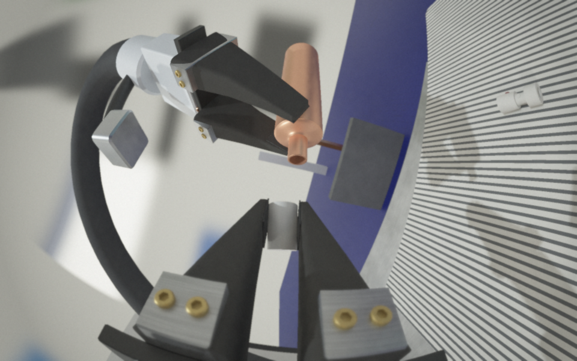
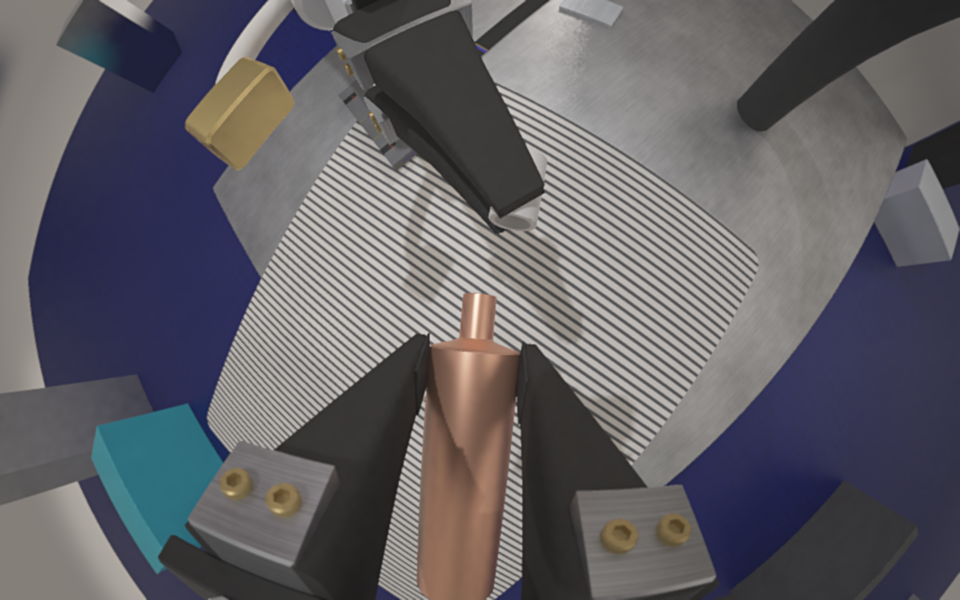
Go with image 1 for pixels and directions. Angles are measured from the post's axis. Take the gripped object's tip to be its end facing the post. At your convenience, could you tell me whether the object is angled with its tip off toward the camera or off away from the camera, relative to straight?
Toward
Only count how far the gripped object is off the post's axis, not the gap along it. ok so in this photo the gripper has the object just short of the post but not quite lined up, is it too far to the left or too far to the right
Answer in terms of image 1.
too far to the left
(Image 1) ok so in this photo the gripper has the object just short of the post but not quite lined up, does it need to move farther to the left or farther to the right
farther to the right
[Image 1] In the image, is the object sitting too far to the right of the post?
No
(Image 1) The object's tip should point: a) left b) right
b
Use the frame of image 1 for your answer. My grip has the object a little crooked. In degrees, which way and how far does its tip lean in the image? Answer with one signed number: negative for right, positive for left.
2°
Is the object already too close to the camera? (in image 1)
No
